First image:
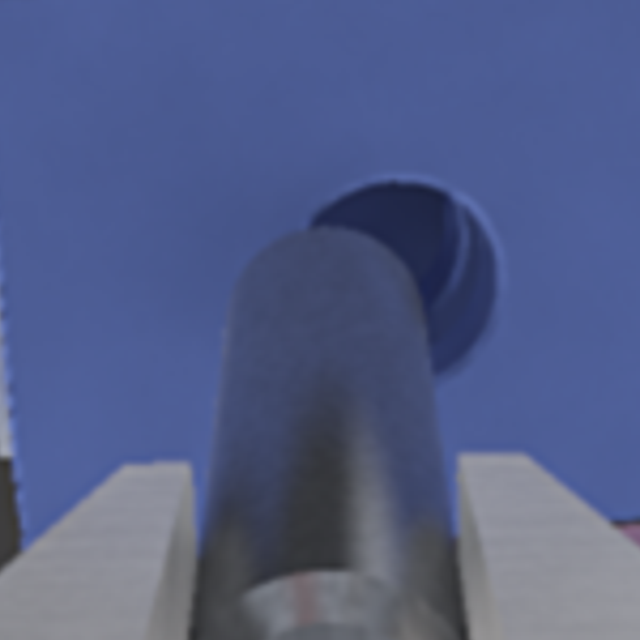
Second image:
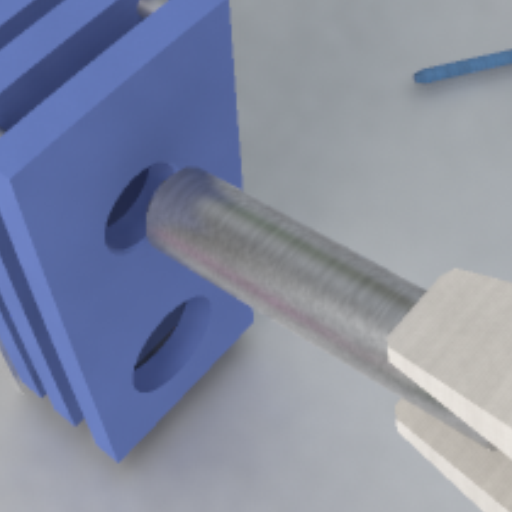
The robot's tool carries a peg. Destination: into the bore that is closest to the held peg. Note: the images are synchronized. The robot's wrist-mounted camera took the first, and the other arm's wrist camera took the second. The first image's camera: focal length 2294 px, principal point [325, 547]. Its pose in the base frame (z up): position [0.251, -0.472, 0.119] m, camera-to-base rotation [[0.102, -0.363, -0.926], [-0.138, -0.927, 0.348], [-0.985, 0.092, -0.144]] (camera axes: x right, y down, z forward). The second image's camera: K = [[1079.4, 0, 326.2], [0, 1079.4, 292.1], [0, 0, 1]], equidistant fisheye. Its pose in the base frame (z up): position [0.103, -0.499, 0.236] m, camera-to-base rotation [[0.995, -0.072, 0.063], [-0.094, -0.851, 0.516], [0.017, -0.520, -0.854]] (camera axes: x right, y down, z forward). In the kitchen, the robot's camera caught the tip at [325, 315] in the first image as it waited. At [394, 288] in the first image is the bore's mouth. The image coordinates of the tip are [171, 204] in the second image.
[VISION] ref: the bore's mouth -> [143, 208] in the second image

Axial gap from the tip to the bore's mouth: 7.3 mm
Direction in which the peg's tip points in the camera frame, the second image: [-0.78, -0.44, 0.45]

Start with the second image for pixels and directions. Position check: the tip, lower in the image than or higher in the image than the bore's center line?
Higher

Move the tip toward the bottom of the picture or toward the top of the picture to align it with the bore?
Down
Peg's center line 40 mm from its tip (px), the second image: [361, 313]
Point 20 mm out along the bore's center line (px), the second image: [229, 269]
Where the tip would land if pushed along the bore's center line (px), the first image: [310, 289]
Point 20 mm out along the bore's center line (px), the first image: [447, 363]
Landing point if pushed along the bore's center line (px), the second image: [140, 182]

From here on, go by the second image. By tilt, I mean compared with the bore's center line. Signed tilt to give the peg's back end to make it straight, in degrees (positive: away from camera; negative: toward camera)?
+9°

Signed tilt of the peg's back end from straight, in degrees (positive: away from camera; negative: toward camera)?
-9°

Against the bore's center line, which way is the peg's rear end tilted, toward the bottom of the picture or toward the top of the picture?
Up

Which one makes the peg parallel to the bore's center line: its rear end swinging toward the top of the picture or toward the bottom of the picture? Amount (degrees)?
Down, 4°

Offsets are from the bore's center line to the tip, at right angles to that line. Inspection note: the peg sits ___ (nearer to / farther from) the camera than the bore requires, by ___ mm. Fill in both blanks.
Nearer to, 6.2 mm

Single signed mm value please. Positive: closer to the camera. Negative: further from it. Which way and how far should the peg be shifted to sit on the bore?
-6.2
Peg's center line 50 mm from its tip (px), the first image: [327, 569]
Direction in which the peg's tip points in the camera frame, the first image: [0.00, -0.39, 0.92]

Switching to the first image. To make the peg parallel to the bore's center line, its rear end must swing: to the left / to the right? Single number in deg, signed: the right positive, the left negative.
10

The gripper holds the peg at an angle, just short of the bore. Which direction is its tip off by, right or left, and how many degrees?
Right, 10 degrees
